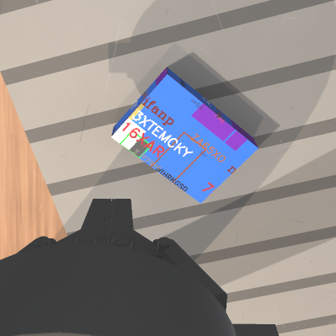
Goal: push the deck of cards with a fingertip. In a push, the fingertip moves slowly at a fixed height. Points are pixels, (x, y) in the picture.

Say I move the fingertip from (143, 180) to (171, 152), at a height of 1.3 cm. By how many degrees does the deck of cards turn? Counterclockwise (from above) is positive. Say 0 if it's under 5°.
0
